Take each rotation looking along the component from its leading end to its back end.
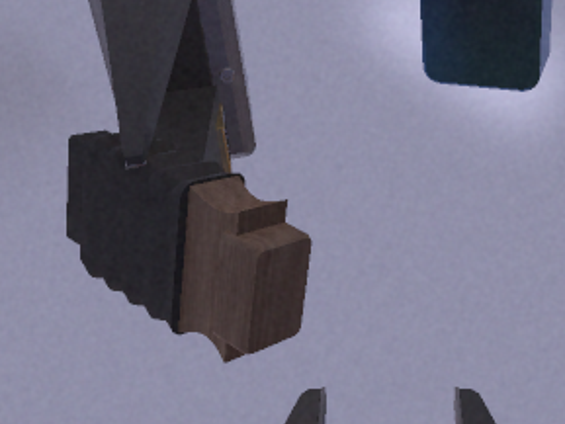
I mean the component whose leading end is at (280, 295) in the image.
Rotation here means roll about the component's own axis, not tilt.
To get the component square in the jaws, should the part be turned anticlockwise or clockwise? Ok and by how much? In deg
18° anticlockwise
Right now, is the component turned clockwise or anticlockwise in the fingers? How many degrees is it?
18° clockwise
